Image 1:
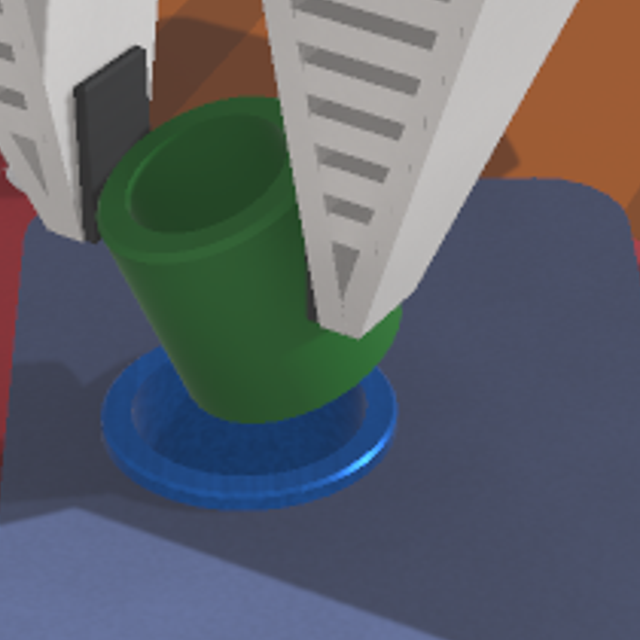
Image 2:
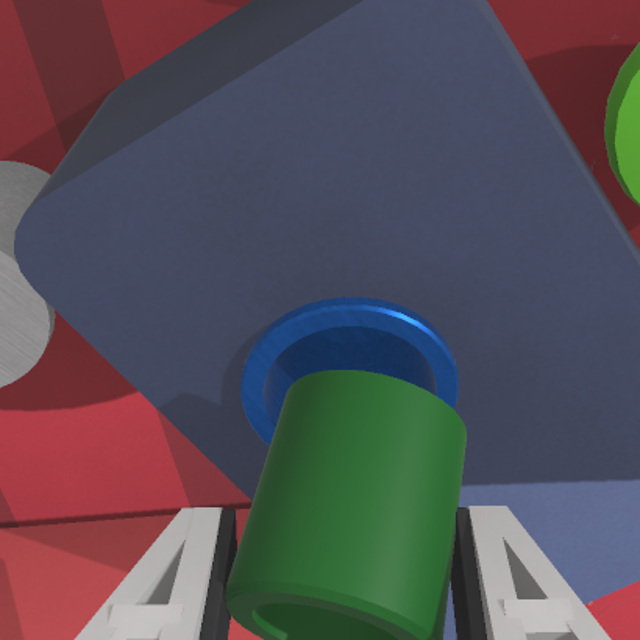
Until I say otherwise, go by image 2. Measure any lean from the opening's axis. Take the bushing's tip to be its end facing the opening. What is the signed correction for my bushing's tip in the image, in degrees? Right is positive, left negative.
-13°
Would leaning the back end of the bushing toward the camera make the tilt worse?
No
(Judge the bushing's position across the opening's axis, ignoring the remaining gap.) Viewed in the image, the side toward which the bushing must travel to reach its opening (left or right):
Left
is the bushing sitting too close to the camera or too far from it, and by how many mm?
too close to the camera, 3.1 mm
